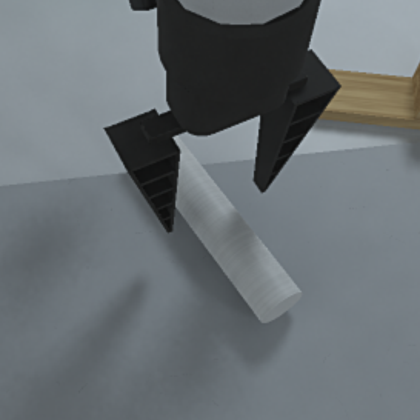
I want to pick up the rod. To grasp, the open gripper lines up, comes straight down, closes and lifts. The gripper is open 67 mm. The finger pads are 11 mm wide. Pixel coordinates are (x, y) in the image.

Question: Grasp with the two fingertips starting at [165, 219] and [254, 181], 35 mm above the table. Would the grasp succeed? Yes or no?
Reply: No
